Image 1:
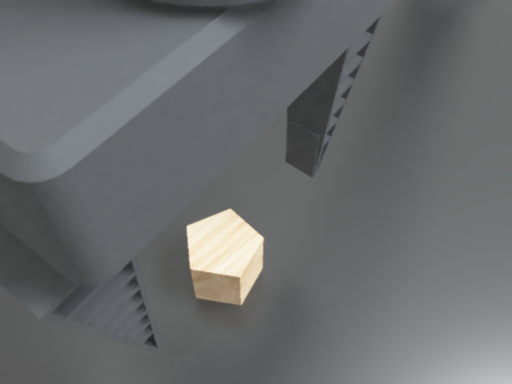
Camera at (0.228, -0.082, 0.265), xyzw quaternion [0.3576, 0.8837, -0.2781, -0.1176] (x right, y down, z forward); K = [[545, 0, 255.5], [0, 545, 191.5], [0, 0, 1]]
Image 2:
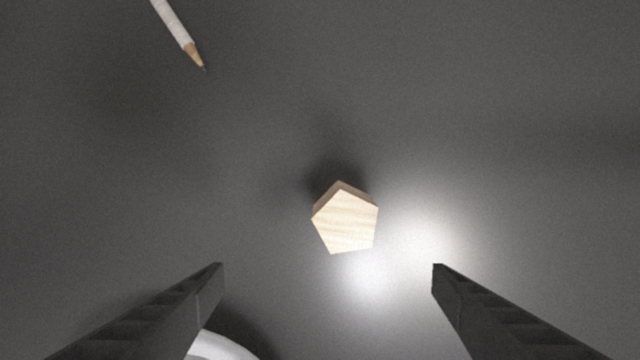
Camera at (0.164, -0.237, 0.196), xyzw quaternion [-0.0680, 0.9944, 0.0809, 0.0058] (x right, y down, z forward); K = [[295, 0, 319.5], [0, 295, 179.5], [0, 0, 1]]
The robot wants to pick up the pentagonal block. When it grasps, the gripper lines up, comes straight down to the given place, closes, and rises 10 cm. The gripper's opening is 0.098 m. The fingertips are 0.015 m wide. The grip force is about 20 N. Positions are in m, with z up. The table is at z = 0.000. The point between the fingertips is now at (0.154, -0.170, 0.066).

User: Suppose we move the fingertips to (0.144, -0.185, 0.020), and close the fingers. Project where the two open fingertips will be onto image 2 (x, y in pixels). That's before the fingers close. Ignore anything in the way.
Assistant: (267, 221) and (425, 221)

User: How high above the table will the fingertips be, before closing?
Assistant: 0.020 m

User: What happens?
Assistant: It's held firmly, and lifts cleanly.

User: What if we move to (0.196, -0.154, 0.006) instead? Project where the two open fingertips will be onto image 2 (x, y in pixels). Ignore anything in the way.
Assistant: (191, 248) and (335, 248)

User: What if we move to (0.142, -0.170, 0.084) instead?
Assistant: (237, 301) and (475, 303)
